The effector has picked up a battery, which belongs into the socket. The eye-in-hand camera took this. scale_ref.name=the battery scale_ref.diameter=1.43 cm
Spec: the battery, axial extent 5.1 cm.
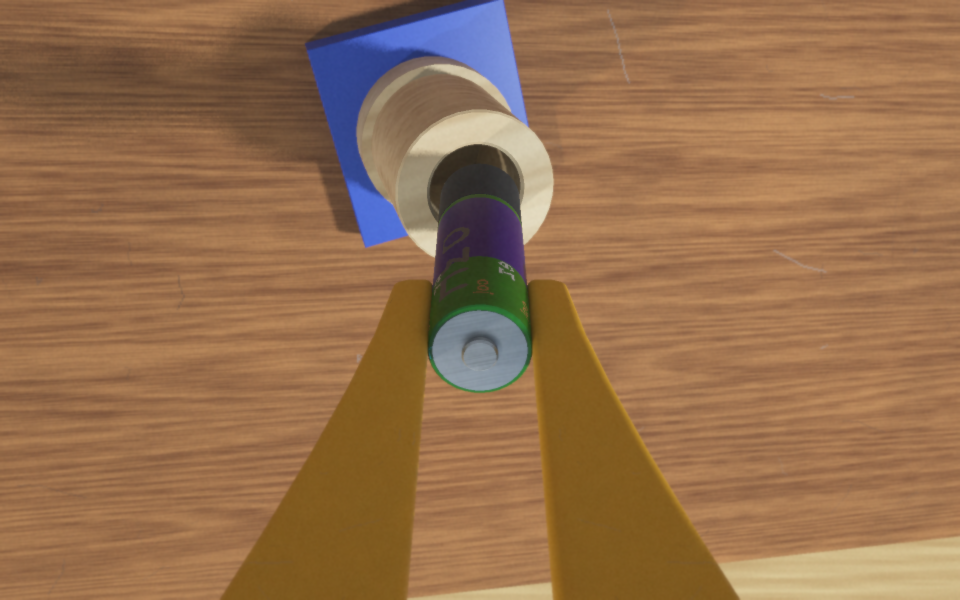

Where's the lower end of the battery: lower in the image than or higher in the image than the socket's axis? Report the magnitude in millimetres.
0.8 mm lower
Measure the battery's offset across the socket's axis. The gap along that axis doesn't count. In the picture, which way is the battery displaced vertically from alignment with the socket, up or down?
Down
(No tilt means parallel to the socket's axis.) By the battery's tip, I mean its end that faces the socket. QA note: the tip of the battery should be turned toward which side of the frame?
Left
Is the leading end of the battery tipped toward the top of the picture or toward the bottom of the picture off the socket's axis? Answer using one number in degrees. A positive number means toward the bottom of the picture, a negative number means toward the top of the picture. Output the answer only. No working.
-6
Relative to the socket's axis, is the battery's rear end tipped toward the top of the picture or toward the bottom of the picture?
down
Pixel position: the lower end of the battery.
x=480, y=199
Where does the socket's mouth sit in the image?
x=476, y=190
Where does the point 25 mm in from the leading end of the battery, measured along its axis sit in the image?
x=480, y=265
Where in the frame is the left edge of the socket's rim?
x=430, y=193
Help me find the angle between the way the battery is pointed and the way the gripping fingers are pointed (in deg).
0
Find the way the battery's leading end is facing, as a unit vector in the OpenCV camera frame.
[0.00, -0.50, 0.87]
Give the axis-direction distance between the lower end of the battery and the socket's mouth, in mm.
3.2
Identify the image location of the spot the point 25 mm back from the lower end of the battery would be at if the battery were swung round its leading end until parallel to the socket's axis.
x=515, y=247
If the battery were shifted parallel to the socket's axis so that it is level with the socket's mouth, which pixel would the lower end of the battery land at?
x=476, y=194
